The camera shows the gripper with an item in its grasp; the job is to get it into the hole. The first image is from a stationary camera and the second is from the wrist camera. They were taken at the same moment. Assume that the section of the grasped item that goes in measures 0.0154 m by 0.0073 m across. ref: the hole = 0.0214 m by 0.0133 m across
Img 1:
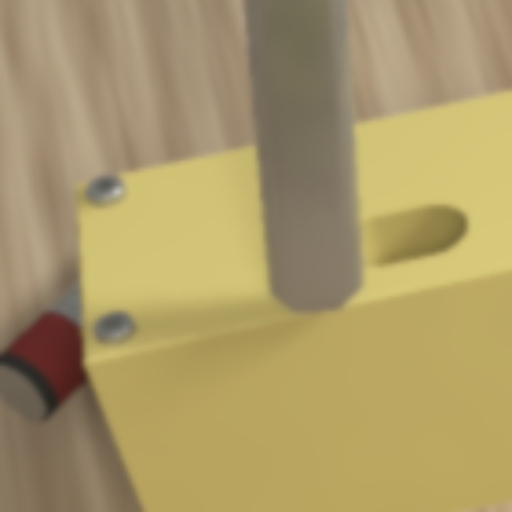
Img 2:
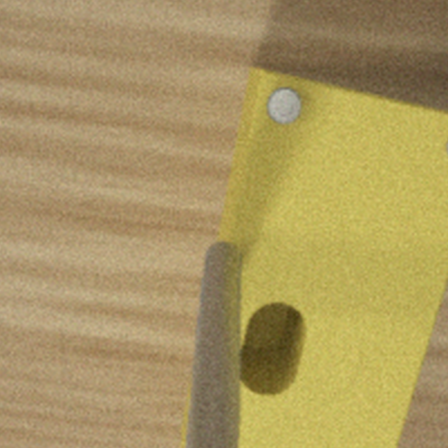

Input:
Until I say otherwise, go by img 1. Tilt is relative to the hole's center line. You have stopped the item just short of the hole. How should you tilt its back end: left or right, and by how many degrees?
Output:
Left, 10°

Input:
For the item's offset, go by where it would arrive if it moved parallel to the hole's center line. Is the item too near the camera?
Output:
Yes

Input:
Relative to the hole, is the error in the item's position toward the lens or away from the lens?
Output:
Toward the lens
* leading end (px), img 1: (318, 303)
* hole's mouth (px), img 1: (405, 235)
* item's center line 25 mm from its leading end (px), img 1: (308, 181)
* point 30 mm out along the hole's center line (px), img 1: (363, 94)
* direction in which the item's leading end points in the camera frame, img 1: [-0.10, 0.72, 0.69]
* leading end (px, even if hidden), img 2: (220, 269)
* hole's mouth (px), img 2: (272, 350)
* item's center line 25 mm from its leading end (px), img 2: (217, 323)
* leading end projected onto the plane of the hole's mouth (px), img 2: (220, 267)
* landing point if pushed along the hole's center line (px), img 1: (320, 311)

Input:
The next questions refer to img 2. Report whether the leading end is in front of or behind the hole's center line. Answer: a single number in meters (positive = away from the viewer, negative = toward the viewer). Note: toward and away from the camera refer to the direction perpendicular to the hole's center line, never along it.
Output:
-0.0196

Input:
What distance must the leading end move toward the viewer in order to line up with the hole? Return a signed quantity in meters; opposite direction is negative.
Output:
-0.0196

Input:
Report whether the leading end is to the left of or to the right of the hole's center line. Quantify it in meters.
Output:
0.0082 m left

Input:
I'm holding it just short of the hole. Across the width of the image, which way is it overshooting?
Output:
To the left.
